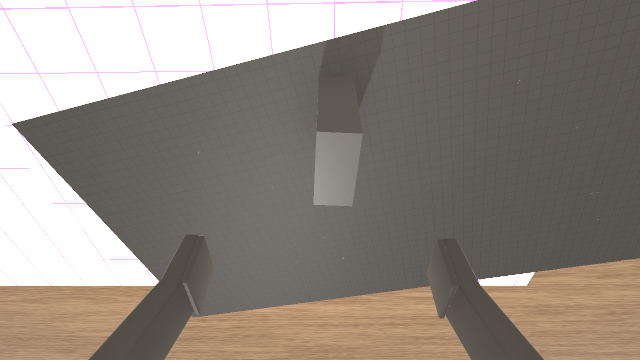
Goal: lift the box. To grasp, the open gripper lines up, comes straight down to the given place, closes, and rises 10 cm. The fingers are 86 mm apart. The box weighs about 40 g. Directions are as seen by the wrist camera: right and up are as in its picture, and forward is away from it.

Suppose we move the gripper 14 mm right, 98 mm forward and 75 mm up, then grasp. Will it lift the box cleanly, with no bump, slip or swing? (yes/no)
yes

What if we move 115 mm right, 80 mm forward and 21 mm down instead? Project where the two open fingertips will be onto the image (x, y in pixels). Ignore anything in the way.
[436, 259] and [575, 262]

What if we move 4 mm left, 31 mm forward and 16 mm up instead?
[222, 204] and [401, 207]
